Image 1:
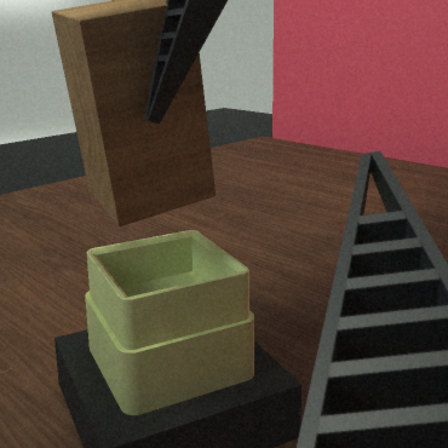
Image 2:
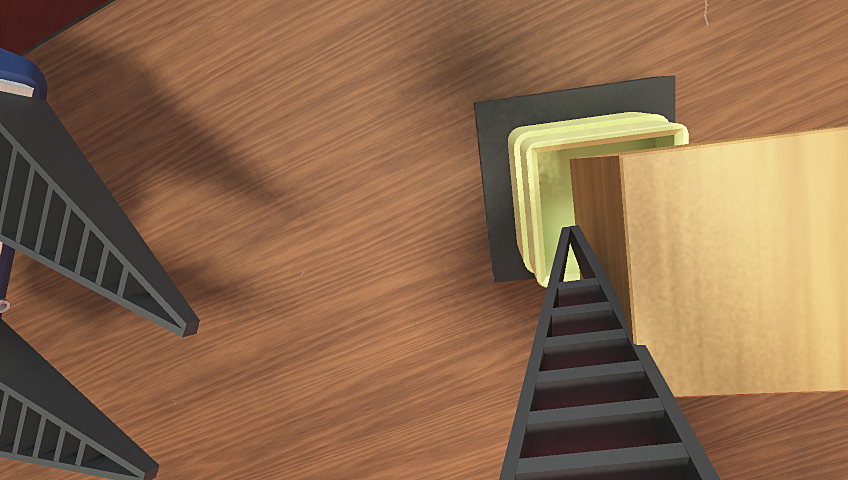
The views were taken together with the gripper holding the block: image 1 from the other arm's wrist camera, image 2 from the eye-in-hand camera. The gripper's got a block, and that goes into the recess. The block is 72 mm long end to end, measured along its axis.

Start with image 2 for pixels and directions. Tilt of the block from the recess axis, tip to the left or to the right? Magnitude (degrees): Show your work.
Tip at (645, 217)
50 mm back along its center line: (712, 246)
If it were straight, that would be at (739, 281)
The difference has a component of 31.0 px to the left
At about 5.52 px/mm, that's 31.0 / 5.52 = 5.6 mm
Its tail end leans asin(5.6 / 50) = 6° that way, so its tip points to the right
Answer: right, 6 deg
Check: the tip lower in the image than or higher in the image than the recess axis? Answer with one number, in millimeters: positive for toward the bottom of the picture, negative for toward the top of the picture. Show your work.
Tip at (645, 217), recess at (609, 210)
Gap along the axis ≈ 27.6 mm
Pushed straight in, it lands at (615, 198)
Its miss has a component of 12.4 px toward the top of the picture
Scale that way ≈ 2.92 px/mm
Offset = 12.4 / 2.92 = 4.2 mm
Answer: -4.2
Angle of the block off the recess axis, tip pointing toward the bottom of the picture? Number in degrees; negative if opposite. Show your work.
Tip at (645, 217)
50 mm back along its center line: (712, 246)
If it were straight, that would be at (739, 281)
The difference has a component of 33.9 px toward the top of the picture
At about 5.12 px/mm, that's 33.9 / 5.12 = 6.6 mm
Its tail end leans asin(6.6 / 50) = 8° that way, so its tip points toward the bottom of the picture
Answer: 8
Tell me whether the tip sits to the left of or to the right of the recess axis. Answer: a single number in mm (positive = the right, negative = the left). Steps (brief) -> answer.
Tip at (645, 217), recess at (609, 210)
Gap along the axis ≈ 27.6 mm
Pushed straight in, it lands at (615, 198)
Its miss has a component of 5.5 px to the right
Scale that way ≈ 3.03 px/mm
Offset = 5.5 / 3.03 = 1.8 mm
Answer: 1.8
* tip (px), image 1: (149, 193)
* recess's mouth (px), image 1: (164, 259)
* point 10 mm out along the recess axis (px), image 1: (163, 236)
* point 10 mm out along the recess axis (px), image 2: (618, 217)
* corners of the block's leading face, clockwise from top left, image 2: (570, 160), (713, 142), (720, 276), (582, 287)
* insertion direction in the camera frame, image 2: [0.07, -0.28, 0.96]
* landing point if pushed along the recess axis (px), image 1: (152, 259)
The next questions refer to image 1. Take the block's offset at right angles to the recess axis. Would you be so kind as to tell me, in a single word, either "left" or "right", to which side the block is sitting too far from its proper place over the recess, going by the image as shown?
left
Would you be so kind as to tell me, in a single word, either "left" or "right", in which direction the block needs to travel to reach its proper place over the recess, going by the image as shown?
right
